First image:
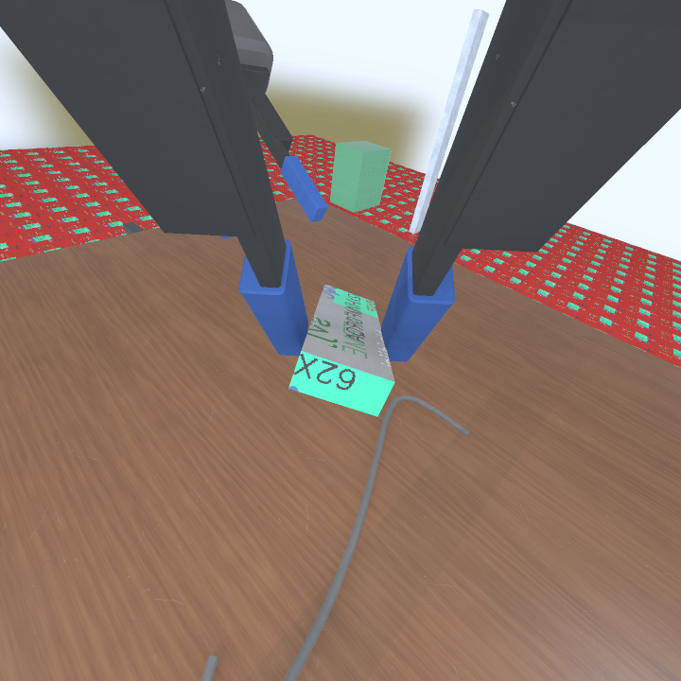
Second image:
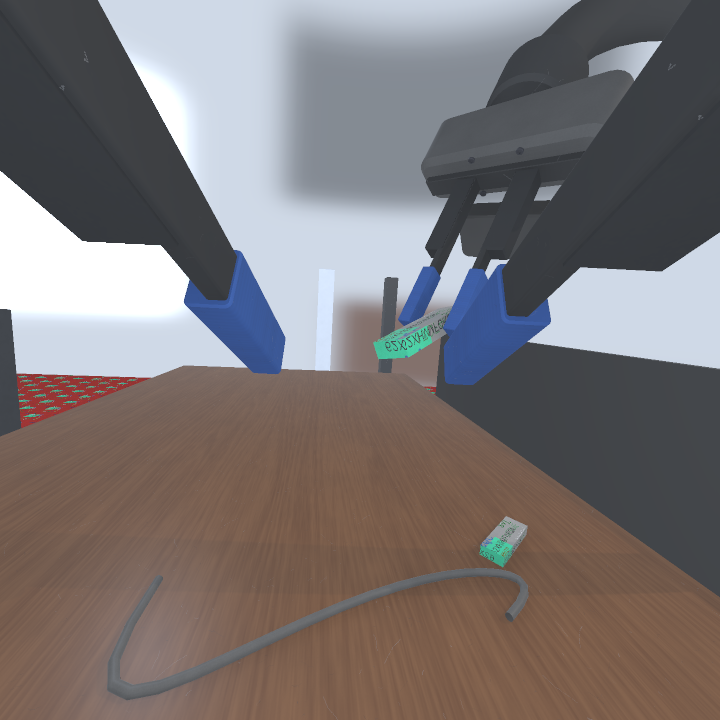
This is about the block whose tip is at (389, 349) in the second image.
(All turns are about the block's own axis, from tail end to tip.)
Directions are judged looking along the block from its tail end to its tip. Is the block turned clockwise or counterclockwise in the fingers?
Clockwise

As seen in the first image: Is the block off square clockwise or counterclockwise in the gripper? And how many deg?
Clockwise, 17°
